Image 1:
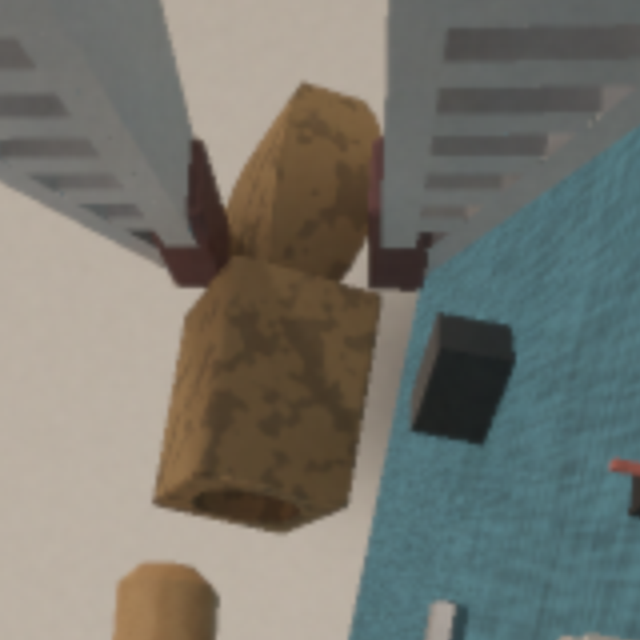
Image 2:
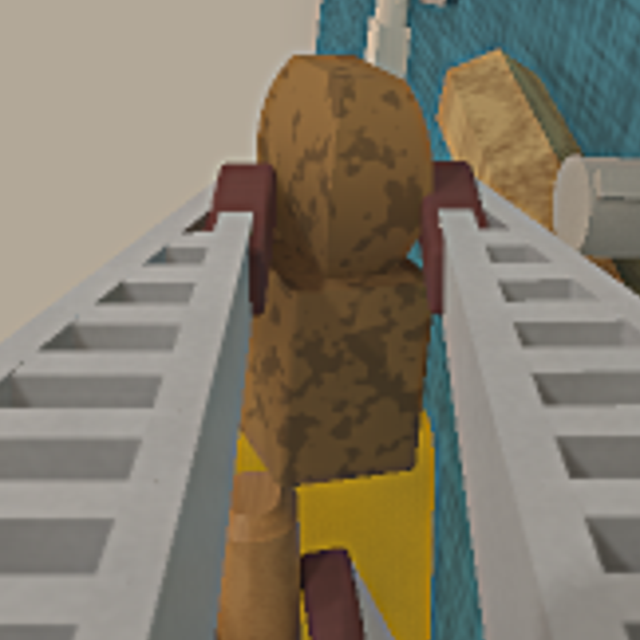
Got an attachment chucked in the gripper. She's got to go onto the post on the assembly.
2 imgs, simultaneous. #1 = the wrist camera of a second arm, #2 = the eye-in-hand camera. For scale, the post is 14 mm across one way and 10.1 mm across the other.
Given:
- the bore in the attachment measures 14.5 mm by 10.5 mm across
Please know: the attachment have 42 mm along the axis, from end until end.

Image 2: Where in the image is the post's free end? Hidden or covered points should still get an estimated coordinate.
(252, 492)

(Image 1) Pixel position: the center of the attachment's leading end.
(244, 507)

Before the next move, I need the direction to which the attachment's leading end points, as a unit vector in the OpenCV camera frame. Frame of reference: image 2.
[-0.08, 0.96, 0.26]

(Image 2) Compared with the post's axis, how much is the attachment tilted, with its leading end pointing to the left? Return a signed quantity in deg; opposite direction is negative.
+5

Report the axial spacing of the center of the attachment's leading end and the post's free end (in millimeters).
7.1 mm

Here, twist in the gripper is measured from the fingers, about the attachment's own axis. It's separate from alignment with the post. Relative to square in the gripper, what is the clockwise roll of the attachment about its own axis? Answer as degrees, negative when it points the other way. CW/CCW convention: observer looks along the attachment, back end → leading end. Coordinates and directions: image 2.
-23

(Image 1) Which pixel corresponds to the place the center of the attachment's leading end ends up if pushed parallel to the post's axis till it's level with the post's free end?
(239, 574)

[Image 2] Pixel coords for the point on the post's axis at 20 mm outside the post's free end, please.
(247, 326)

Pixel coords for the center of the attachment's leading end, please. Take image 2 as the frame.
(315, 435)

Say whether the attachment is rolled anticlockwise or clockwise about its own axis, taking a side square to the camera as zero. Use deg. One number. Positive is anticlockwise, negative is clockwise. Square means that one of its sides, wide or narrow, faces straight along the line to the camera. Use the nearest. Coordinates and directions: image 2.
+24

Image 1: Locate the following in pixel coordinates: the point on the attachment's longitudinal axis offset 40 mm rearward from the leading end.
(307, 136)

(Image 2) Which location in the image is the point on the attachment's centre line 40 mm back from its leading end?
(346, 82)

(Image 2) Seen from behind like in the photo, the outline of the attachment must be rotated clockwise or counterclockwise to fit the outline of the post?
clockwise

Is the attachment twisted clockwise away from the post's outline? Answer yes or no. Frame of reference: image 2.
No

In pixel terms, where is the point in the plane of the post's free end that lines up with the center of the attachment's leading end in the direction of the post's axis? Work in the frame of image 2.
(316, 492)

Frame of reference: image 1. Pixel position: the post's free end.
(170, 571)

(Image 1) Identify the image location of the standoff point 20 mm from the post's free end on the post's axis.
(186, 384)

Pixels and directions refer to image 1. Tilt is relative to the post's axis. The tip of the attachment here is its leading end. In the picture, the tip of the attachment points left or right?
left

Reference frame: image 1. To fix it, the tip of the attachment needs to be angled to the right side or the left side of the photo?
It needs to be angled to the right side.

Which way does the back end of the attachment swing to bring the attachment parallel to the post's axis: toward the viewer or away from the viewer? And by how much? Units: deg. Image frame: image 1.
away, 2 deg

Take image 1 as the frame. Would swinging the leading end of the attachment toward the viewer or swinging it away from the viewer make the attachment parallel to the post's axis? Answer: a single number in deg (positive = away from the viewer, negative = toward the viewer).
-2
